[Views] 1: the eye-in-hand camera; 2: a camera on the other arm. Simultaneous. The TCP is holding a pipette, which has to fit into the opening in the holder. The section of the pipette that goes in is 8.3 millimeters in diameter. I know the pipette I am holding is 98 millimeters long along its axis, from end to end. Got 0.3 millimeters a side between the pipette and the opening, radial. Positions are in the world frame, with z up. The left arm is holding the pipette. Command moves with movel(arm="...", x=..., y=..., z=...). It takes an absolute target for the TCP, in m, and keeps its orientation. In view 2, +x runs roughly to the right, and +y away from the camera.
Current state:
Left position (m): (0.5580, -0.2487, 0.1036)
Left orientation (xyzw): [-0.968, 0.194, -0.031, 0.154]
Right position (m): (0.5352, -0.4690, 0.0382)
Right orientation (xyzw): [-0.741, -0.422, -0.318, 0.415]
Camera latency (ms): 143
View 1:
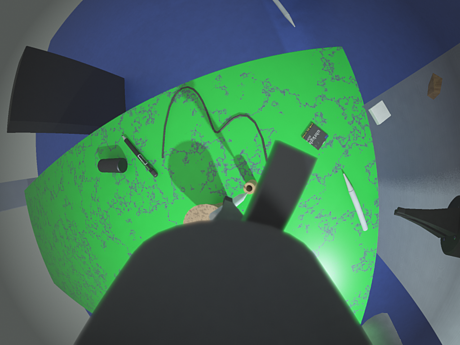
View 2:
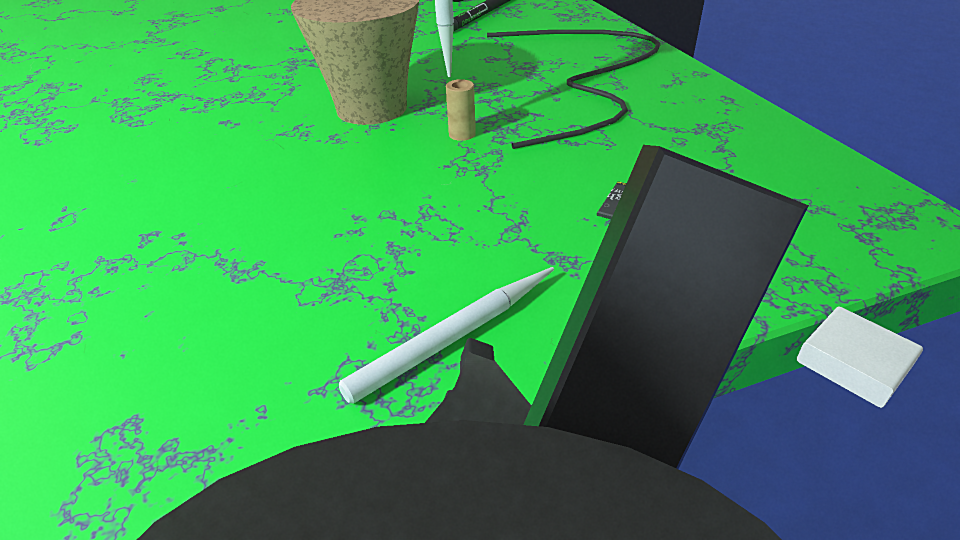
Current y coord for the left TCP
-0.2487
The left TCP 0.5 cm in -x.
movel(arm="left", x=0.5530, y=-0.2487, z=0.1036)
